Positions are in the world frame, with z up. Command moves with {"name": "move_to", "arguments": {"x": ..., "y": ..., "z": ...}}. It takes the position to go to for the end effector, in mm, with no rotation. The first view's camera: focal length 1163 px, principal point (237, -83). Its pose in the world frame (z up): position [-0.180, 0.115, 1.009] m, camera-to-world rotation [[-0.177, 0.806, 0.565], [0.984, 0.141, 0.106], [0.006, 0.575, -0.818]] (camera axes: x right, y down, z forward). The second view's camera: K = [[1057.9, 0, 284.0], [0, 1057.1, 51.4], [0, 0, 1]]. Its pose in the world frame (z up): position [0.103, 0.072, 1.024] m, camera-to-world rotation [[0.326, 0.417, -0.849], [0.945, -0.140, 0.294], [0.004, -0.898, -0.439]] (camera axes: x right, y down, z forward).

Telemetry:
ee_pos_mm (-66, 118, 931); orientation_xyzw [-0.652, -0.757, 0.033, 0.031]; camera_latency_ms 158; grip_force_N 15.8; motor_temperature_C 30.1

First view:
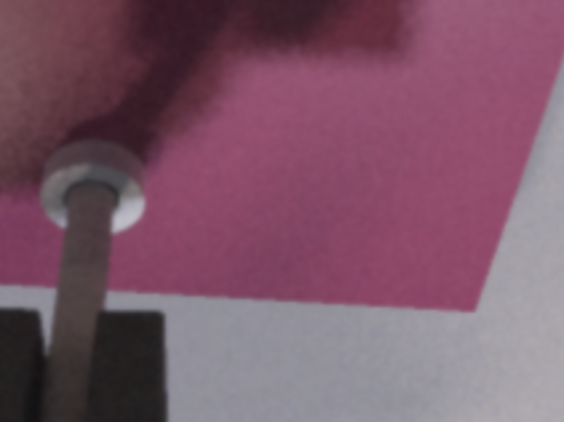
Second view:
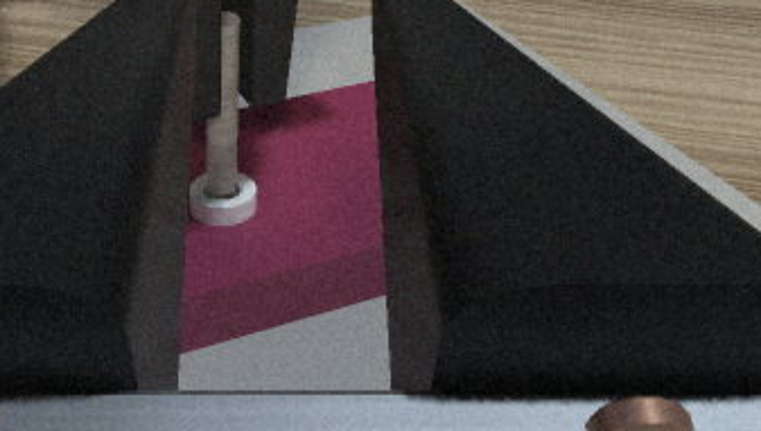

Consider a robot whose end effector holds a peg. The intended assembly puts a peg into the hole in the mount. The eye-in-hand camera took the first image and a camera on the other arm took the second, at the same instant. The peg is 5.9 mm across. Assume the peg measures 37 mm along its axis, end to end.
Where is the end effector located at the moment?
(-66, 118, 931)
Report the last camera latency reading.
158 ms
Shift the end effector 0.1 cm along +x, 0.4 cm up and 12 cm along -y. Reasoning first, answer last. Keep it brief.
Now at (-66, 118, 931)
Move by (1, -120, 4)
x: -66 + 1 = -65
y: 118 - 120 = -2
z: 931 + 4 = 935
Answer: {"name": "move_to", "arguments": {"x": -65, "y": -2, "z": 935}}
